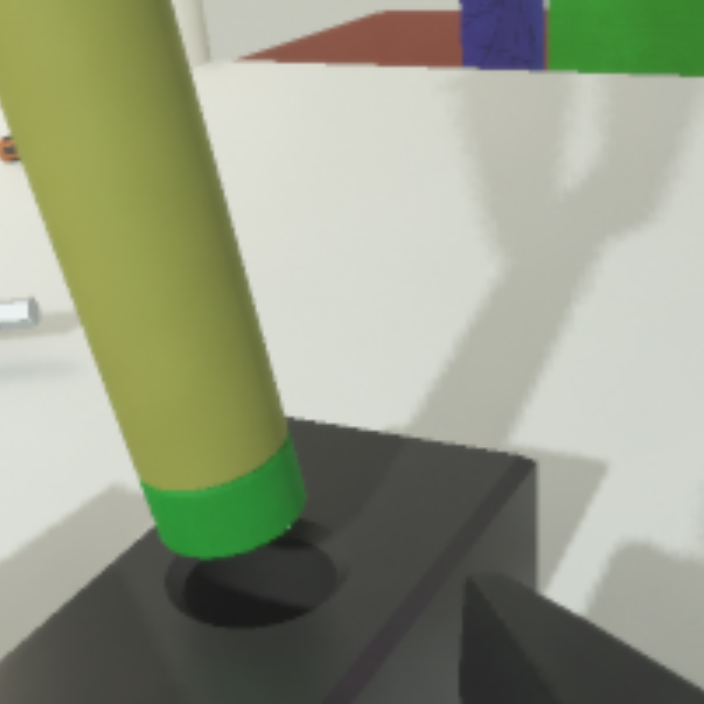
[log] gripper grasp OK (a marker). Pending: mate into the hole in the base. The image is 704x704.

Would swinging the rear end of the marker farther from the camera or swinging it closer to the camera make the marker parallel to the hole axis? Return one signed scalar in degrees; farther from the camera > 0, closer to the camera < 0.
0.3
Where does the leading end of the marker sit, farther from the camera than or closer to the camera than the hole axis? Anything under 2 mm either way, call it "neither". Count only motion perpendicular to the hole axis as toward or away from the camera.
neither
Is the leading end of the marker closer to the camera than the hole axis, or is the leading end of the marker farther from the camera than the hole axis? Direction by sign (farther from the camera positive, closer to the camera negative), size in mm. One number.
0.1
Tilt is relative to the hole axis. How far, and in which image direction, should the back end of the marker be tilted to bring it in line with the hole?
6.0° to the right
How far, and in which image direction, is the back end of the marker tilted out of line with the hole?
6.0° to the left
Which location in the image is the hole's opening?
(256, 568)
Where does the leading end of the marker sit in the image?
(233, 517)
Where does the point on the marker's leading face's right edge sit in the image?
(299, 499)
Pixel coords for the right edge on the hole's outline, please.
(333, 554)
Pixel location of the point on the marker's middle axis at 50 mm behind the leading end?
(103, 111)
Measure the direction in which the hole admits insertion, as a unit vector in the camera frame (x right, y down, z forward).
[0.18, 0.83, 0.53]
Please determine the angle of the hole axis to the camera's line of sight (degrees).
54.7 degrees
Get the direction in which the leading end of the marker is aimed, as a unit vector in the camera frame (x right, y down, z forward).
[0.28, 0.80, 0.52]
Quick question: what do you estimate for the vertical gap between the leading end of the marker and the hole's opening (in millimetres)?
8.2 mm
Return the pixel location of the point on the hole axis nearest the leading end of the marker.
(246, 515)
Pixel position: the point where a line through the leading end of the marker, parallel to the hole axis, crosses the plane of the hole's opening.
(243, 570)
